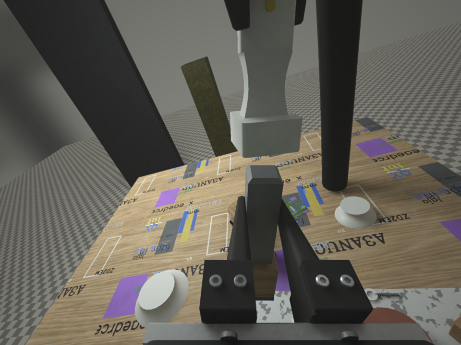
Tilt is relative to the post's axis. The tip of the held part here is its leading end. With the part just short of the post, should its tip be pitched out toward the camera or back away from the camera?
Back away from the camera

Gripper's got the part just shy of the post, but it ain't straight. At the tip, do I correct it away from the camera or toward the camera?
Away

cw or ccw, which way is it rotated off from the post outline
ccw

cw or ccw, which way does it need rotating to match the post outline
cw

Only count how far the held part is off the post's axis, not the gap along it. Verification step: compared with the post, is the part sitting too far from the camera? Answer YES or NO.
NO

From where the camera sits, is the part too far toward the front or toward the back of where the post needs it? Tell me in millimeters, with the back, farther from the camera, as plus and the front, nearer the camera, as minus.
-2.1 mm

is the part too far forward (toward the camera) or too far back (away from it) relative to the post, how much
too far forward, 2.1 mm

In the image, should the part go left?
No

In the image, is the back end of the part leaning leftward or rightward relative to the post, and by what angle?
Leftward, 3°

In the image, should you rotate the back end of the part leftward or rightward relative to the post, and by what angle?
Rightward, 3°

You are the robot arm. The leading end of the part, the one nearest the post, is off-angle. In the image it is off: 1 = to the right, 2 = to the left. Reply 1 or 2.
1
